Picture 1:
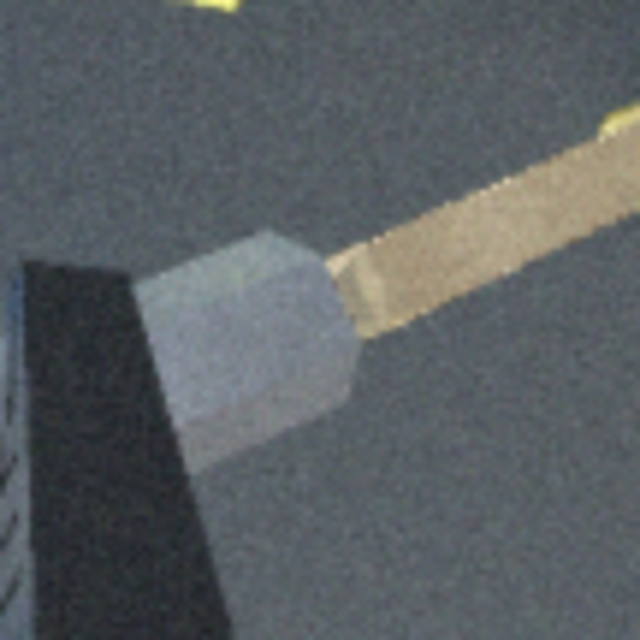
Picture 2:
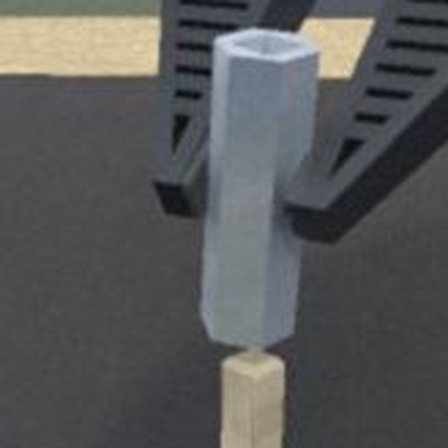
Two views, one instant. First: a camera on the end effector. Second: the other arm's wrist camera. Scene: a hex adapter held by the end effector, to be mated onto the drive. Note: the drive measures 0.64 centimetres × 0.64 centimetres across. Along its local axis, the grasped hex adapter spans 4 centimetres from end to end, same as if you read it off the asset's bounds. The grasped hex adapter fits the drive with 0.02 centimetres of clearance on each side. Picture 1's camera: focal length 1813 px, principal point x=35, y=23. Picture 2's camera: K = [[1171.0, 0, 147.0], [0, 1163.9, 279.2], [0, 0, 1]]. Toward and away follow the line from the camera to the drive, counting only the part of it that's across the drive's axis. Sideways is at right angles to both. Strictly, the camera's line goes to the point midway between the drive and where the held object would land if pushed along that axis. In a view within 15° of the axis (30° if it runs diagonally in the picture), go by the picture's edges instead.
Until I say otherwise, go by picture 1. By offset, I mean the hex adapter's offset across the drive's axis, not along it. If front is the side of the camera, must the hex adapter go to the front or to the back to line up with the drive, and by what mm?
To the back, 1 mm.
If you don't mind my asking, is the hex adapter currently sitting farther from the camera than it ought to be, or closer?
closer
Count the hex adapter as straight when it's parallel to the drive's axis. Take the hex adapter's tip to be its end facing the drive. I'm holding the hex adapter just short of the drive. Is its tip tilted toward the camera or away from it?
Toward the camera.
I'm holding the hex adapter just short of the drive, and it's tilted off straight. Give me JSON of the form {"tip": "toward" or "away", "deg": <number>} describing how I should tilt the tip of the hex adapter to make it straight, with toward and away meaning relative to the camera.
{"tip": "away", "deg": 5}
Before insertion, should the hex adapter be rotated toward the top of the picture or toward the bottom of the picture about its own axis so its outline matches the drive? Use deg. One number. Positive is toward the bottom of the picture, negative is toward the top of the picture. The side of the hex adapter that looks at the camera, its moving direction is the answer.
0
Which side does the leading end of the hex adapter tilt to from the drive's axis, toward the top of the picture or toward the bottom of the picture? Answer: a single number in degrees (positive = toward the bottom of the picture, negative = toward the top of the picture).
1
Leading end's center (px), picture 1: x=310, y=314
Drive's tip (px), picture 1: x=348, y=298
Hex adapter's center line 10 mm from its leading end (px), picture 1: x=192, y=365
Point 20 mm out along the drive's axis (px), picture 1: x=124, y=402
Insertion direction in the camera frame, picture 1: [0.84, -0.28, 0.47]
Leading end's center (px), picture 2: x=246, y=326
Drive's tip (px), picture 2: x=253, y=357
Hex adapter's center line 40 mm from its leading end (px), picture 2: x=267, y=46
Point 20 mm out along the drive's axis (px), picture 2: x=256, y=224
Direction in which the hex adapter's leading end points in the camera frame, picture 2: [-0.02, 0.88, 0.48]
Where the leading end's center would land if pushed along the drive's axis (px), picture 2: x=245, y=354
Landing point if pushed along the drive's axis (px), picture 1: x=356, y=292
